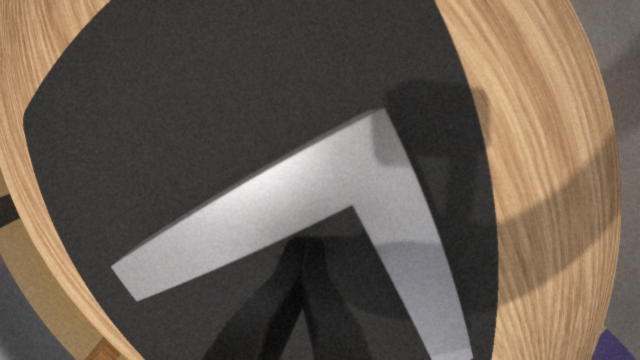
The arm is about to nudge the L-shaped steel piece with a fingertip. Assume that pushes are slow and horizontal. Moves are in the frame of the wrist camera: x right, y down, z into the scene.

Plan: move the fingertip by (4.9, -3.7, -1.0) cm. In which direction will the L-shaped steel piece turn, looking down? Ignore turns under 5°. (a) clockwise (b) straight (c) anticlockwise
b
